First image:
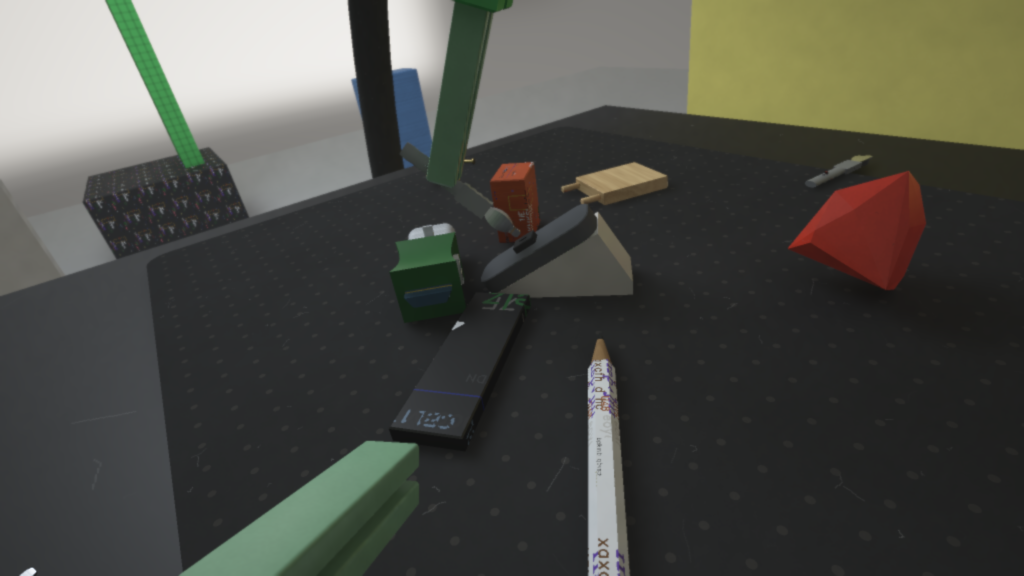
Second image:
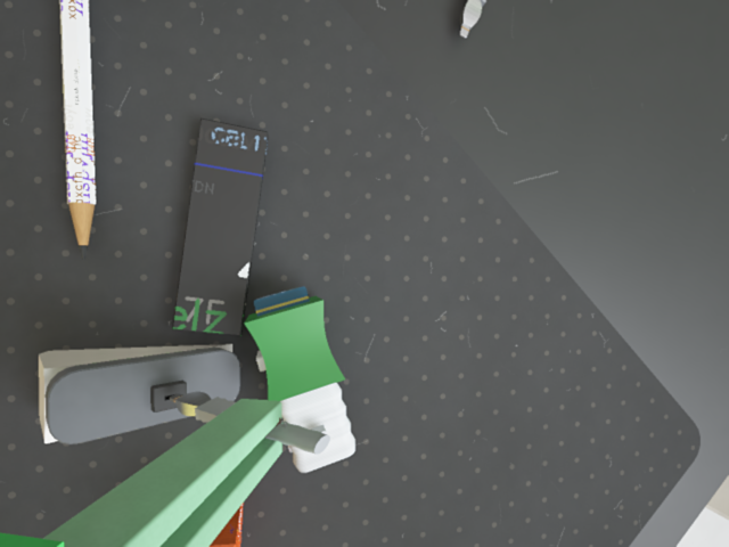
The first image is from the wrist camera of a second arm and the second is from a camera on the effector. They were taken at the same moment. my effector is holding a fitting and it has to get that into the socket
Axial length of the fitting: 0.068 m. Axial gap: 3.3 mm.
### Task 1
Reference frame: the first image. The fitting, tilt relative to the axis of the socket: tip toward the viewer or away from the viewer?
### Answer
Toward

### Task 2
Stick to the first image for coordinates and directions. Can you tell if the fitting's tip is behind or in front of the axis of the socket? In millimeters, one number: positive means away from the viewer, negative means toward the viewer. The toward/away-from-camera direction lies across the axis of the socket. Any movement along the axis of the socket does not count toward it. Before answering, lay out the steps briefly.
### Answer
The first image: tip at (519, 234), socket at (522, 239)
The second image: tip at (172, 396), socket at (170, 397)
Let g be the gap along the axis, d the offset away from the first image's camera, and s the offset to the right in the first image
s ≈ -0.2 mm
In the first image it looks 2.8 mm out along the axis: 0.96 g + 0.28 d = 2.8
In the second image it looks 0.4 mm out along the axis: 0.39 g + 0.86 d - 0.34 s = 0.4
Solving: g = 3.2 mm, d = -1.1 mm
Answer: -1.1

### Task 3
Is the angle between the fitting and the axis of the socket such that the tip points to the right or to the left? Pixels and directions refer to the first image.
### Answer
Right
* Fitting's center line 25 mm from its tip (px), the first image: (478, 204)
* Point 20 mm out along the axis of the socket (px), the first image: (498, 208)
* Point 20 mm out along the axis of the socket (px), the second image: (189, 411)
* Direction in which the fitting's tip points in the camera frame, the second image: [-0.85, -0.03, 0.53]
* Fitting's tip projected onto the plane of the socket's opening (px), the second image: (170, 394)
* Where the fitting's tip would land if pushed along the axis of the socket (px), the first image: (523, 239)

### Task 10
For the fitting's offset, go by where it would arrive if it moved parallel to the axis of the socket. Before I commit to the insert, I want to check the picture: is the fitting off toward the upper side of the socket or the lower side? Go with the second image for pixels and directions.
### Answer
It's off toward the upper side in the picture.
